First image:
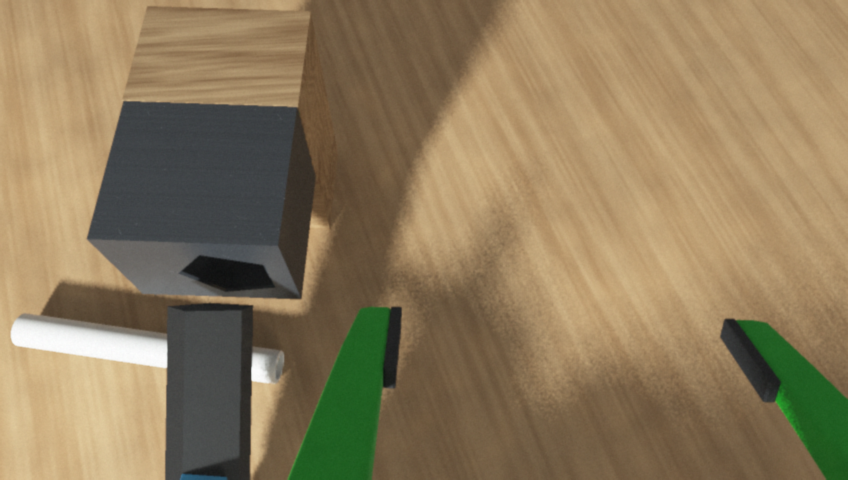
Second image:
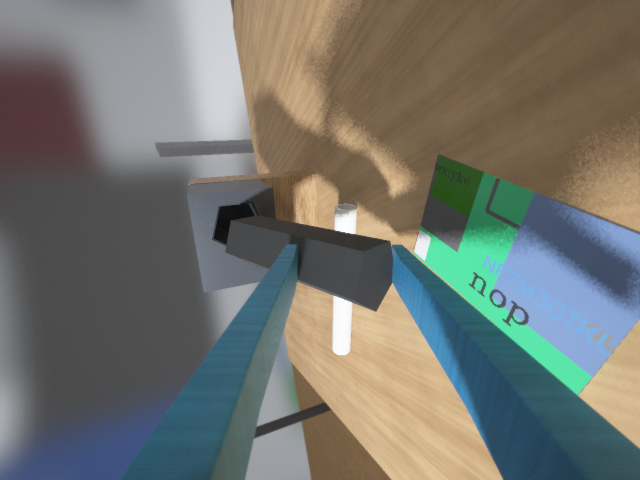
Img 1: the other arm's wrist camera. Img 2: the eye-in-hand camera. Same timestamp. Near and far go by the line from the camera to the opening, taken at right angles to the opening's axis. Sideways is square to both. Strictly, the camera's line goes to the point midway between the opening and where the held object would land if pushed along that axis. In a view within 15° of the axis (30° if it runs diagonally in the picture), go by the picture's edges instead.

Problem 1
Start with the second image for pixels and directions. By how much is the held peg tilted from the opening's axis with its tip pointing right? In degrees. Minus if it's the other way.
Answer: -24
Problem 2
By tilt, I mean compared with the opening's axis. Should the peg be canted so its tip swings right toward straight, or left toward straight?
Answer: Right
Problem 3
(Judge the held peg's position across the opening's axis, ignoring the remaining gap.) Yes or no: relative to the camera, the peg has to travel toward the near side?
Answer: Yes
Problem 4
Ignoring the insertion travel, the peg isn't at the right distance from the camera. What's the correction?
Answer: Bring it closer to the camera.
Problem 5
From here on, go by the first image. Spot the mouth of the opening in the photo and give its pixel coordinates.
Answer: [228, 275]
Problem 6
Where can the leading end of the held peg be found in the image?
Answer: [211, 307]
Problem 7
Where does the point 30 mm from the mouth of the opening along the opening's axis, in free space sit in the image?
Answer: [217, 347]
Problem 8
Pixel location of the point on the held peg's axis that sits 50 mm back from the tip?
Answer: [209, 431]
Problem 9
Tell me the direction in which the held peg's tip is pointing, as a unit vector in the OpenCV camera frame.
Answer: [0.02, -1.00, -0.01]
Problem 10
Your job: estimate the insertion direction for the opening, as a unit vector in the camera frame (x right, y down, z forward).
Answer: [0.04, -0.91, 0.42]
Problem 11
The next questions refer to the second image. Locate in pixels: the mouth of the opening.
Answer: [240, 226]
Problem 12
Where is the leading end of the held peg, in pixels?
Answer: [246, 238]
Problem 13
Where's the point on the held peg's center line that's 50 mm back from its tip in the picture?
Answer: [297, 253]
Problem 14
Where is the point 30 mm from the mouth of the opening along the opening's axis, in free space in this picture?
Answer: [246, 238]
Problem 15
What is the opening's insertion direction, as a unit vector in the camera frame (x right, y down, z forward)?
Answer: [-0.37, -0.26, 0.89]
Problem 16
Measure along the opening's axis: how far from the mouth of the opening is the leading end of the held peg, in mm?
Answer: 13.0 mm
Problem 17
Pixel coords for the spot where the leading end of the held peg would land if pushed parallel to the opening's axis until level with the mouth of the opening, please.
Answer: [244, 233]
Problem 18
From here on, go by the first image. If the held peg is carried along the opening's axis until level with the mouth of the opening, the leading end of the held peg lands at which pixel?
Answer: [217, 276]
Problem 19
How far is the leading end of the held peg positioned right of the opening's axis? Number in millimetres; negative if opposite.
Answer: -4.5
